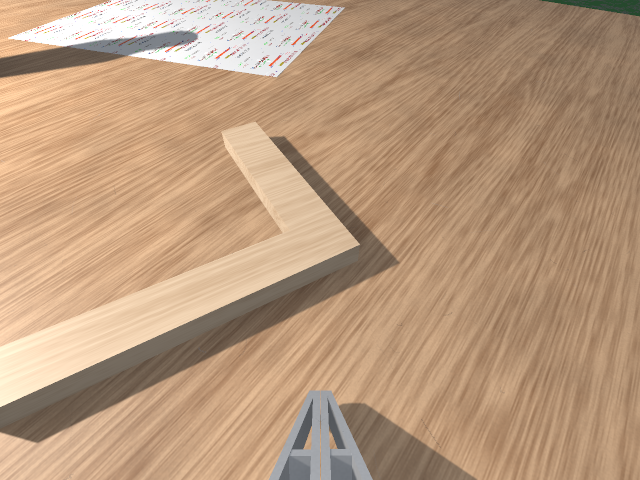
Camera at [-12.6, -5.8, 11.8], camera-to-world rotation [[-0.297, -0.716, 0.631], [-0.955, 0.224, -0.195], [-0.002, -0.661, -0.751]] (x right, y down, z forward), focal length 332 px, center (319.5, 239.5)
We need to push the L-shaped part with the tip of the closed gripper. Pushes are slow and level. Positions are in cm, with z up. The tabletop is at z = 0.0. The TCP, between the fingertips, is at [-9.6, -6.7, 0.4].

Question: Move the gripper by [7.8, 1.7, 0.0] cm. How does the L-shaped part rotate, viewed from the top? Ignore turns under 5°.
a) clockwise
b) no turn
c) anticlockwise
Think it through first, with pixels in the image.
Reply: The push goes from [320, 402] to [233, 238].
In the image, it goes mostly up.
The center of mass is at [232, 239].
The push's line passes through the center of mass.
Pushing up, through the center of mass, slides it with almost no turn.
Answer: b

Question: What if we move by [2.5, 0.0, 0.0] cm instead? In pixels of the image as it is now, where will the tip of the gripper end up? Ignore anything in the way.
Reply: [299, 332]
